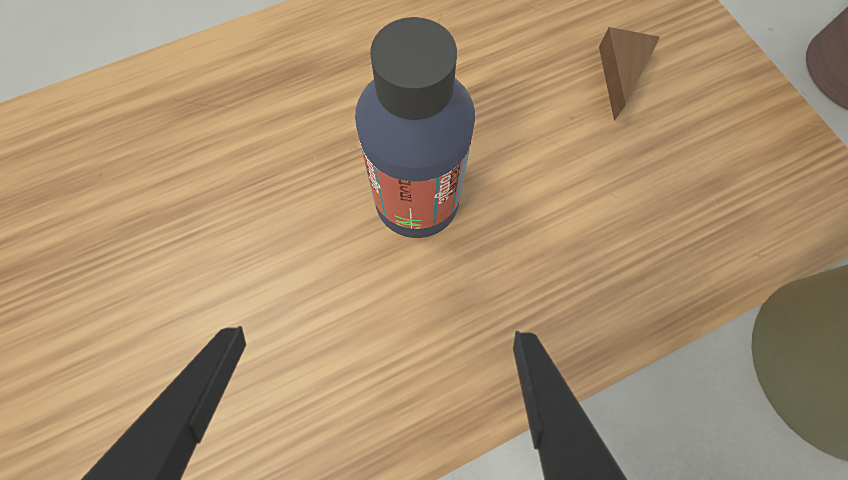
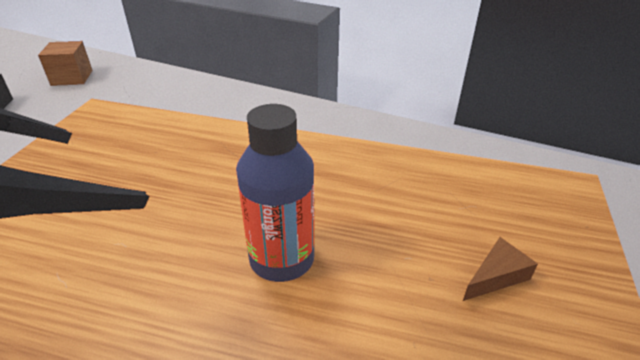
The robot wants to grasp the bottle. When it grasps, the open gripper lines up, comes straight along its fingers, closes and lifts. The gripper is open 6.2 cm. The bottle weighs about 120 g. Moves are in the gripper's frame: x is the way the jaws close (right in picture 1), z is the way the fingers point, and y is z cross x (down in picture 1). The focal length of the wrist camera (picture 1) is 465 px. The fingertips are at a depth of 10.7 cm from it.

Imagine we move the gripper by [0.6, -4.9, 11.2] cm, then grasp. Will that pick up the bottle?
Yes

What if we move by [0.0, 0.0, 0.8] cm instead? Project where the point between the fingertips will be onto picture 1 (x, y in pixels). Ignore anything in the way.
[382, 313]

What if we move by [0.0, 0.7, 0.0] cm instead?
[380, 360]

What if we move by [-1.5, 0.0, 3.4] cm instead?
[339, 255]

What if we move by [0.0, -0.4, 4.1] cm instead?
[391, 231]

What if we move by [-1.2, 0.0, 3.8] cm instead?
[350, 248]

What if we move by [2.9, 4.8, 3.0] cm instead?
[476, 381]
